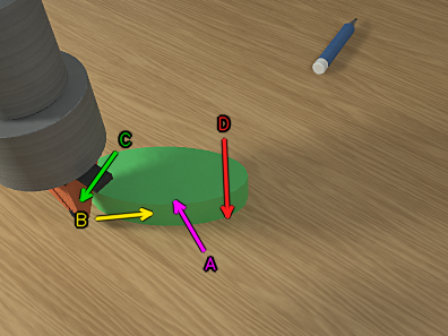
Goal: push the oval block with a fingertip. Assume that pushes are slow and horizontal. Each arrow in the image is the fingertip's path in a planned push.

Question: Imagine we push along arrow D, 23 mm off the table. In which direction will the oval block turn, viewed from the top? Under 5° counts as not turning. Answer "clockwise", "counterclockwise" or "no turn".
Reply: clockwise
